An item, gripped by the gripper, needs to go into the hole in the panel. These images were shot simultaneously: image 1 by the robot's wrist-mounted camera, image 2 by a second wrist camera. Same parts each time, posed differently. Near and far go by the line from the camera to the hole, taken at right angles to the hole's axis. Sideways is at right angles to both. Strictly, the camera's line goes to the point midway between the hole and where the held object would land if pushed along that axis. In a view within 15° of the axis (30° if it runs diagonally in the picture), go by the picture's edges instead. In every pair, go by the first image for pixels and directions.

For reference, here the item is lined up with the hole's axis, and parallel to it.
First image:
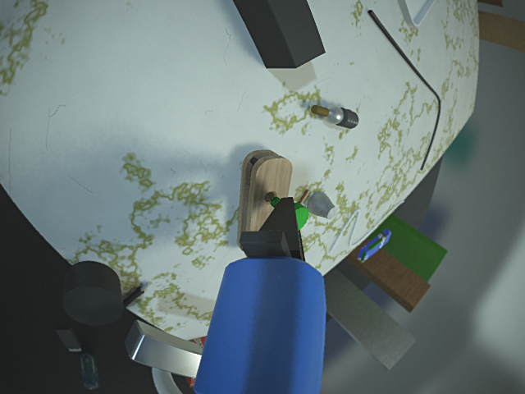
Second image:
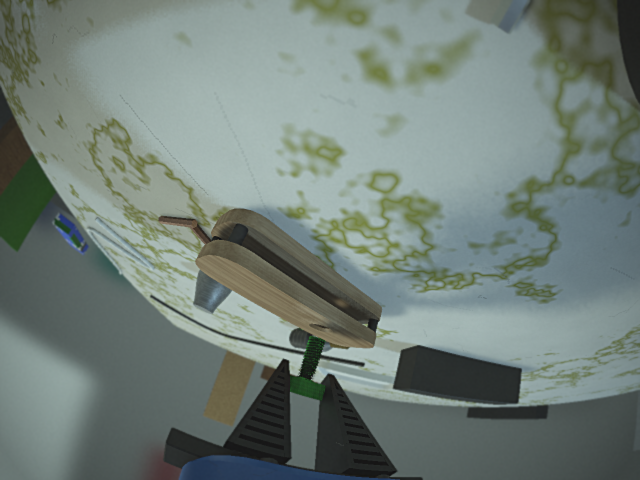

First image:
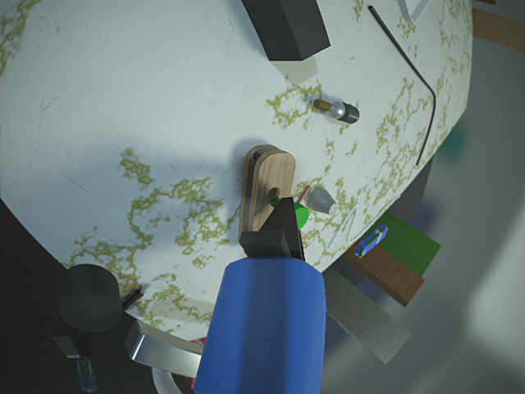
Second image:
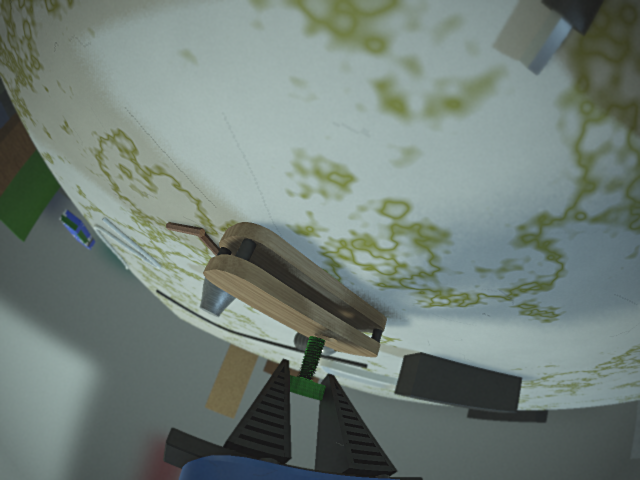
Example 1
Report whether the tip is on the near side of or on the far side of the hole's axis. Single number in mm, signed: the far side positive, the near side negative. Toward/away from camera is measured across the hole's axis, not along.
2.9
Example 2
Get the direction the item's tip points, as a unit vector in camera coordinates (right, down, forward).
[-0.52, -0.45, 0.72]

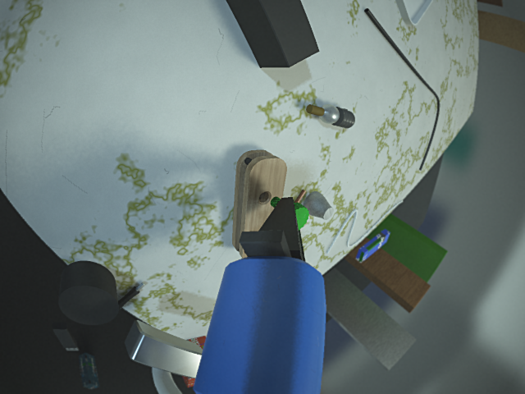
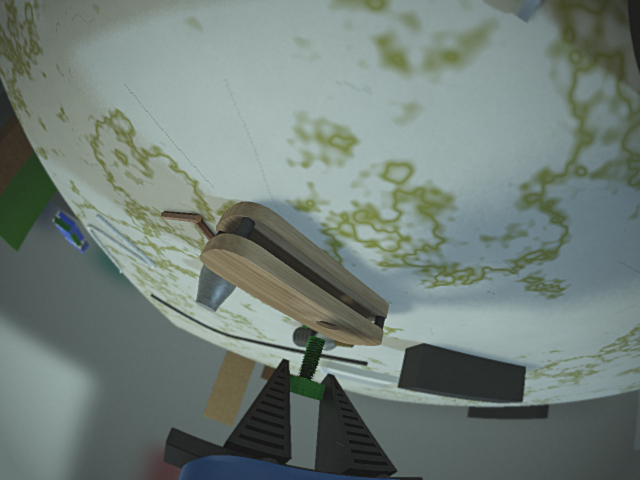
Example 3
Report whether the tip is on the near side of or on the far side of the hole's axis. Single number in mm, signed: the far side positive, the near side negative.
2.8
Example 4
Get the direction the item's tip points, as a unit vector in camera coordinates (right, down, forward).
[-0.52, -0.45, 0.72]

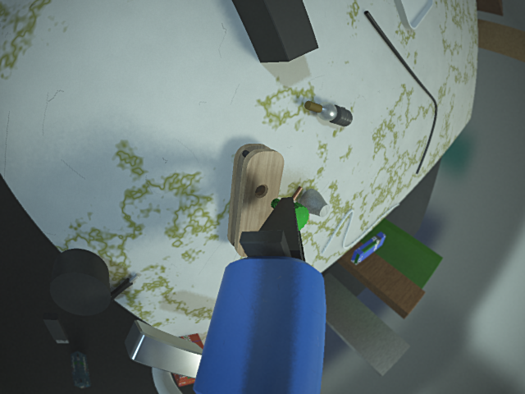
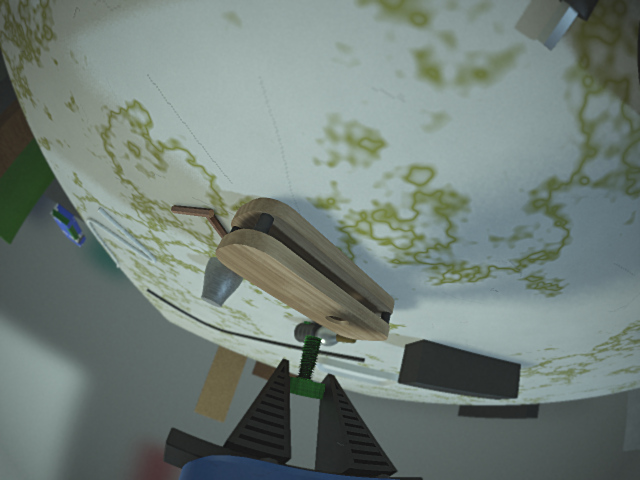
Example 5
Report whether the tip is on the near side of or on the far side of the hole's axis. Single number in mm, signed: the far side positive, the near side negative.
7.9
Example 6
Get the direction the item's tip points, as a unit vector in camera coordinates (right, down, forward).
[-0.50, -0.39, 0.77]

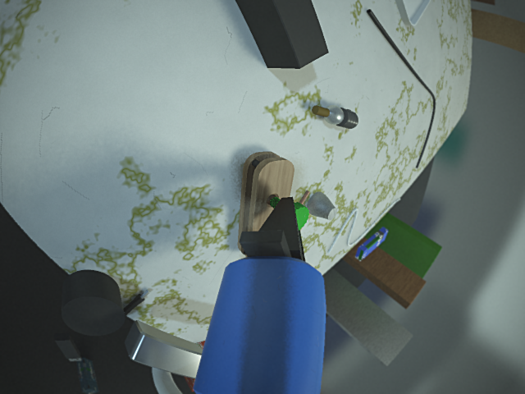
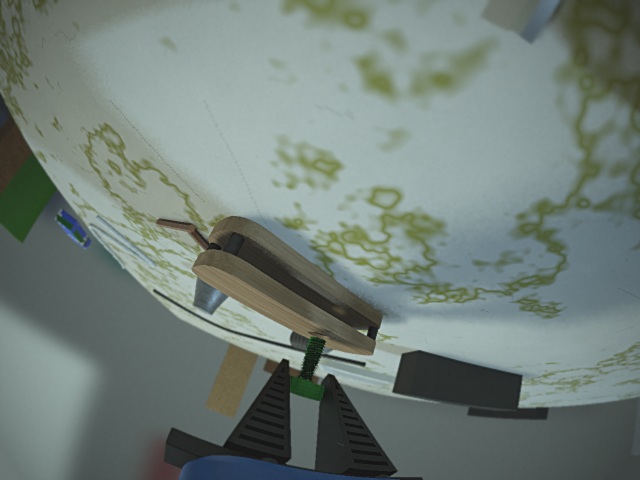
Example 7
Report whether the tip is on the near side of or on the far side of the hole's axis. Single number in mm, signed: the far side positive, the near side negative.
0.0
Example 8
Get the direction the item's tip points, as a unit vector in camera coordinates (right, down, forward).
[-0.56, -0.44, 0.71]
